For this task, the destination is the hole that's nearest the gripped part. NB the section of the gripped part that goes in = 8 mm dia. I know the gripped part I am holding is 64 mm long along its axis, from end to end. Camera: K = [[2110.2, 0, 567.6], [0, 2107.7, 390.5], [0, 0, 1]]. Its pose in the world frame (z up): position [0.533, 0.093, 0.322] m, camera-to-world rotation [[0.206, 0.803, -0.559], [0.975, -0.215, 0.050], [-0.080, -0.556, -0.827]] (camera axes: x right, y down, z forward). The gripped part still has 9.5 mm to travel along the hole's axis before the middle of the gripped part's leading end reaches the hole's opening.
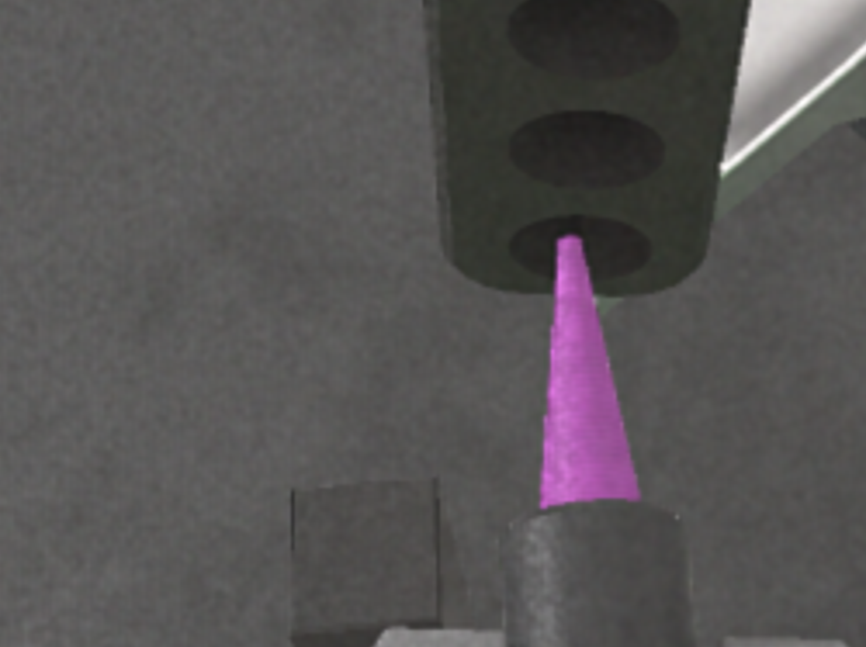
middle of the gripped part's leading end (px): (569, 241)
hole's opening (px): (586, 151)
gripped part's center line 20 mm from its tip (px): (588, 483)
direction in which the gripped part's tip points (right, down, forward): [-0.07, -0.94, 0.34]
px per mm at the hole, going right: 12.3
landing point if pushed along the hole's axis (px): (572, 137)
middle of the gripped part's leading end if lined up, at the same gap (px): (584, 254)

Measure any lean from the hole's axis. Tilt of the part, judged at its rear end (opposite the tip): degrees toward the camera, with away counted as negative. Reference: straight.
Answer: -4°

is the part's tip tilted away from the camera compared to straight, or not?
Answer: no

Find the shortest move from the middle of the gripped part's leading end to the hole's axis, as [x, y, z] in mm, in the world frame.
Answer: [-0.2, 1.0, -2.3]

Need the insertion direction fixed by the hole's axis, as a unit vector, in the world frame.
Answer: [-0.95, 0.24, 0.18]

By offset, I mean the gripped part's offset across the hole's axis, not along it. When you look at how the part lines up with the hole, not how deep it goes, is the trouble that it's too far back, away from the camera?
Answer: No

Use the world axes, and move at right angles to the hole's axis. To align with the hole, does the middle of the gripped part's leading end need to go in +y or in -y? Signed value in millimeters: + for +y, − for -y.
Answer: 1

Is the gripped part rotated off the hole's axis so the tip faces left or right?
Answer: left

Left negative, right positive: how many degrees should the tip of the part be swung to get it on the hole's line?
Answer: 5°
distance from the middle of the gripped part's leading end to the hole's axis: 3 mm
